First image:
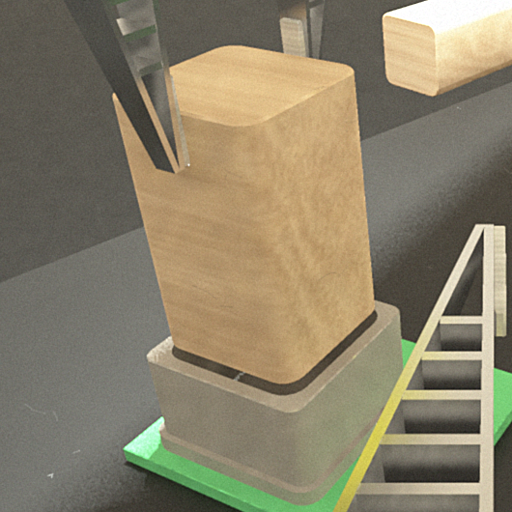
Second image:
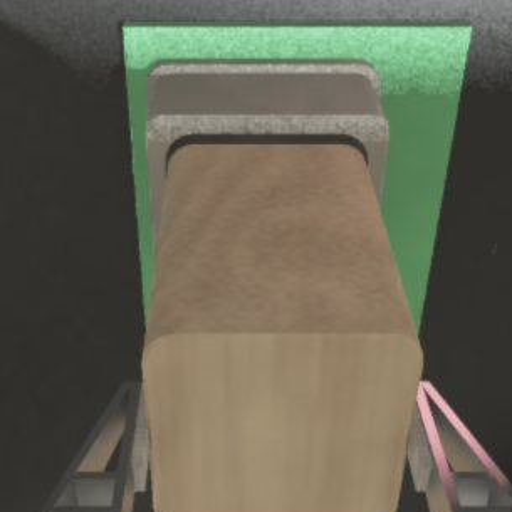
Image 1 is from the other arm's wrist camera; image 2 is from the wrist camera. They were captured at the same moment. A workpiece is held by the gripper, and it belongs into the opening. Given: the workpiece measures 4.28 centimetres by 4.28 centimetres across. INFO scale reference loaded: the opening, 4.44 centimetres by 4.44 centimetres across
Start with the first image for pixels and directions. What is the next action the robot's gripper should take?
It's lined up and straight, so guide it straight in.
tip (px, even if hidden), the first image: (277, 324)
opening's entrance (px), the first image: (277, 331)
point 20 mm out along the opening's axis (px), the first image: (267, 272)
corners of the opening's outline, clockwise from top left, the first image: (161, 353), (266, 275), (386, 311), (291, 401)
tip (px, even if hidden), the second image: (264, 234)
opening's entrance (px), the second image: (264, 228)
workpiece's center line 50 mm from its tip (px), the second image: (273, 365)
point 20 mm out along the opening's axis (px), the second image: (267, 272)
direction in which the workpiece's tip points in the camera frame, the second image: [0.00, -0.65, 0.76]
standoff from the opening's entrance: 2.7 mm
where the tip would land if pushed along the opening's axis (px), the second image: (264, 229)
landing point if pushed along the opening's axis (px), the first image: (278, 331)

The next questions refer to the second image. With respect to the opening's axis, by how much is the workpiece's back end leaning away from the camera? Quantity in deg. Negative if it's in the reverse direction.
0
